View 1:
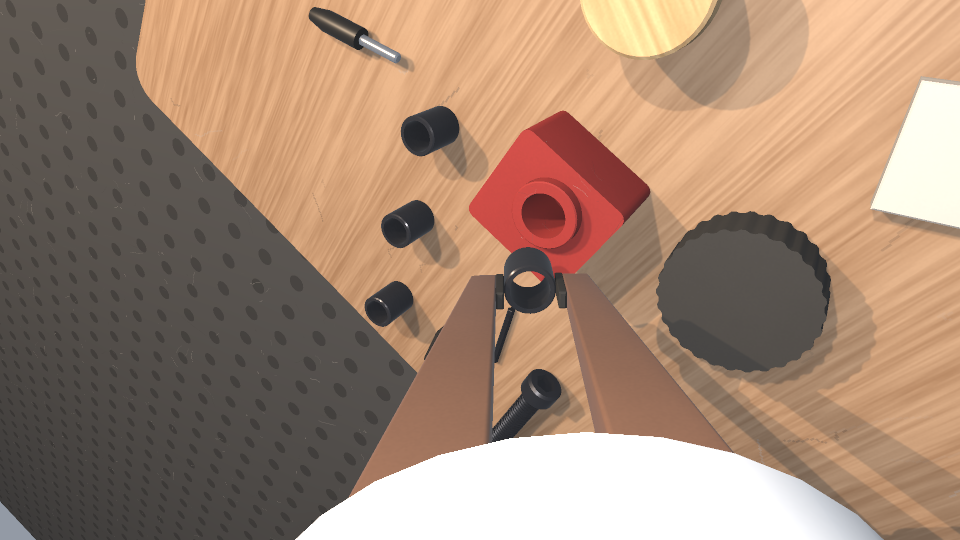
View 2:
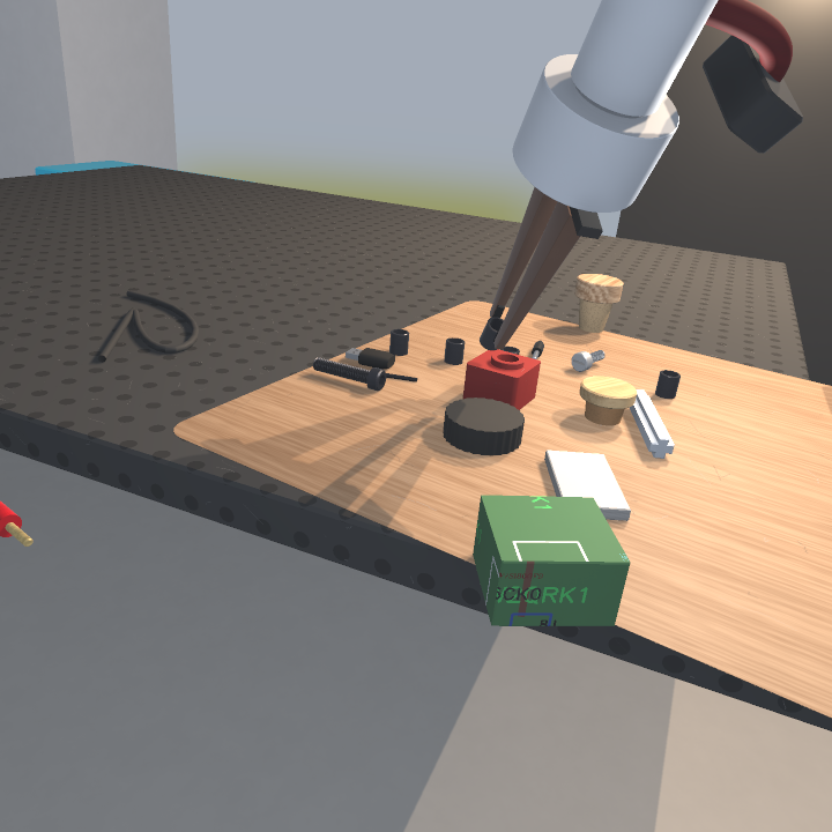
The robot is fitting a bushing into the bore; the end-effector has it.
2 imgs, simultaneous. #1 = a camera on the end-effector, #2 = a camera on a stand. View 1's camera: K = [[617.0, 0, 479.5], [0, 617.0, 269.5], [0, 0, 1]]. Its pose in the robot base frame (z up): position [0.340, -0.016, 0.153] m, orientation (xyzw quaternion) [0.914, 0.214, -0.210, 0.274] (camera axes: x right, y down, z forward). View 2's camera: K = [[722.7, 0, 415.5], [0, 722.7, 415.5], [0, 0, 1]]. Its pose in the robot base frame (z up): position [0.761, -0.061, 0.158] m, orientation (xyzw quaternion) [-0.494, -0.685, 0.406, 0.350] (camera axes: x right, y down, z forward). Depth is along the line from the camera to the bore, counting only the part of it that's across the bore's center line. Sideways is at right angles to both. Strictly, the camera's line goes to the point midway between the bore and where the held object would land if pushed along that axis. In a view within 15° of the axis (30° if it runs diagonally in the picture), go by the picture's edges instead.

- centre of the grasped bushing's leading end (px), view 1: (527, 269)
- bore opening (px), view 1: (543, 216)
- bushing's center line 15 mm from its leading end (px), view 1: (529, 287)
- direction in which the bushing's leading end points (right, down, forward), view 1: [0.04, -0.34, 0.94]
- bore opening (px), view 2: (507, 357)
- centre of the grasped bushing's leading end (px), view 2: (489, 342)
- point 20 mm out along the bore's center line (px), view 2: (511, 329)
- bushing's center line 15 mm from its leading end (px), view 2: (497, 327)
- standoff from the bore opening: 11 mm
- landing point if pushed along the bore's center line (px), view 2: (487, 357)
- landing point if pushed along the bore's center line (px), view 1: (542, 256)

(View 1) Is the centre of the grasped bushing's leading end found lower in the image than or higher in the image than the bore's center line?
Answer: lower

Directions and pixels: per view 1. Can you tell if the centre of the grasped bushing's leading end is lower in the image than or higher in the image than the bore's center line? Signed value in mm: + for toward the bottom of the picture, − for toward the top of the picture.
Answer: +9

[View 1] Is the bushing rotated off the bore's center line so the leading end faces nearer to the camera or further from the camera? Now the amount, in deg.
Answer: further, 26°

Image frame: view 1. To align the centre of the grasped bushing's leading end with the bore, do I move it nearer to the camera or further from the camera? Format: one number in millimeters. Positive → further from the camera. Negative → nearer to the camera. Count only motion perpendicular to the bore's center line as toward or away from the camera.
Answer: -10

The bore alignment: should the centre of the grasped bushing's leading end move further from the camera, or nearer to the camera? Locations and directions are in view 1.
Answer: nearer
